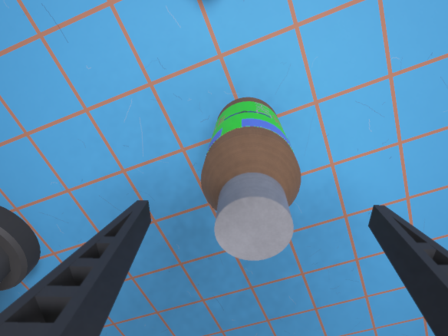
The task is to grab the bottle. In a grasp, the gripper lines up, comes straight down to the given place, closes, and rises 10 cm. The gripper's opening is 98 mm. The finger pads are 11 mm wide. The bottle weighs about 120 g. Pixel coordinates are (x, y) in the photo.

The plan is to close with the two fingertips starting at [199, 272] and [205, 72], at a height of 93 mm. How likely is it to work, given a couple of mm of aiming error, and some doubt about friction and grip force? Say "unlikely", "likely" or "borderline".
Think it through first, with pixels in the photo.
Way in: clear.
The fingers overlap it by 2 mm from their tips.
They meet a corner or a slope.
That's too steep for friction to hold.
Answer: unlikely
